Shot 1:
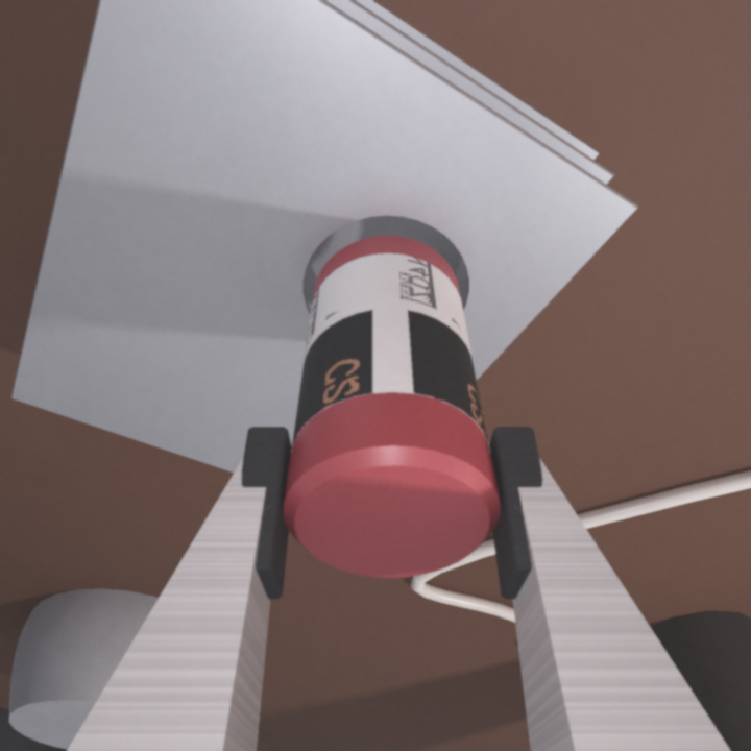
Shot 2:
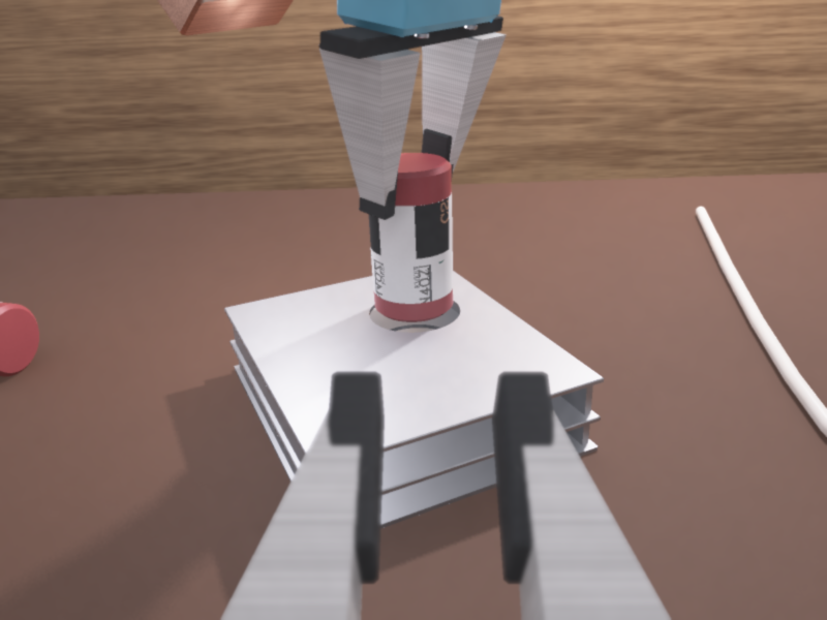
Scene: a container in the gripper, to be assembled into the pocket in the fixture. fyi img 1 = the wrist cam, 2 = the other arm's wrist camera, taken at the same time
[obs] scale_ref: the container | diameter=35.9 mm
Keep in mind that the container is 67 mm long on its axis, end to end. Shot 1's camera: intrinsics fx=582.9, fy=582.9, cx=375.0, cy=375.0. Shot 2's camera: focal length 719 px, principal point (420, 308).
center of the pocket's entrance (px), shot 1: (386, 292)
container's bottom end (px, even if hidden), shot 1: (386, 296)
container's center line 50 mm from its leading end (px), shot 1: (389, 448)
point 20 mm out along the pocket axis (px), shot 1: (387, 341)
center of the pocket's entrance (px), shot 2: (414, 311)
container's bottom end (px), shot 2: (414, 306)
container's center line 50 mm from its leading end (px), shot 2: (409, 201)
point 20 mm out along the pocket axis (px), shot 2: (413, 271)
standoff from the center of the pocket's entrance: 2.3 mm
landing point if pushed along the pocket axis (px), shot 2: (414, 311)
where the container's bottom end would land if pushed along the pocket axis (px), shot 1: (386, 291)
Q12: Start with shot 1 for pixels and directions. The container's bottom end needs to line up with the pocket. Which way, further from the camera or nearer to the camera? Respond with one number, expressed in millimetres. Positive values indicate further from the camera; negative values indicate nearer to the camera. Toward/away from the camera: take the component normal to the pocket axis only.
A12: 0.3
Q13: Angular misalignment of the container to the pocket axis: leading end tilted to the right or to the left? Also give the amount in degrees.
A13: 0°
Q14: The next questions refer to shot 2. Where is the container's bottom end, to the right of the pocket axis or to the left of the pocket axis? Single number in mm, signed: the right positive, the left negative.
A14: -0.2
